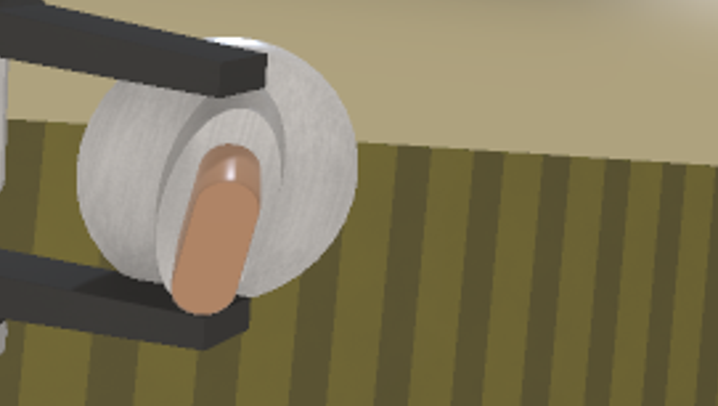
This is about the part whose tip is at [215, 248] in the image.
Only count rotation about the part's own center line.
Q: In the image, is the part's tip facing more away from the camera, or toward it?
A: toward
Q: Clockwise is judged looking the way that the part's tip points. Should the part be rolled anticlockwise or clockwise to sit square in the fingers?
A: clockwise
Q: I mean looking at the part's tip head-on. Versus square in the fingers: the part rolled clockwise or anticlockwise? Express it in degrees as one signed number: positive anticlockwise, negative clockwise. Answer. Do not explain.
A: -11
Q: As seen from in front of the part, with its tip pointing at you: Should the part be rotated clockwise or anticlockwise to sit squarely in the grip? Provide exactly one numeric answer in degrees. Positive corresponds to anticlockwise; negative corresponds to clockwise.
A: 11
